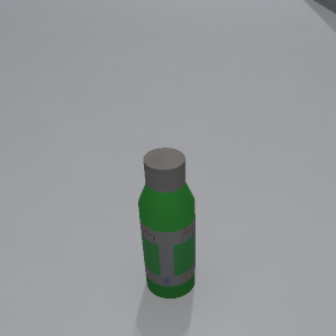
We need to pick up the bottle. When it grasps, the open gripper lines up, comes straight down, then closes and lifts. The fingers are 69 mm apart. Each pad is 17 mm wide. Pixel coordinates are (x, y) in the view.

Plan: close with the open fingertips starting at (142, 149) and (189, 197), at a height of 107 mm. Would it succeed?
Yes.
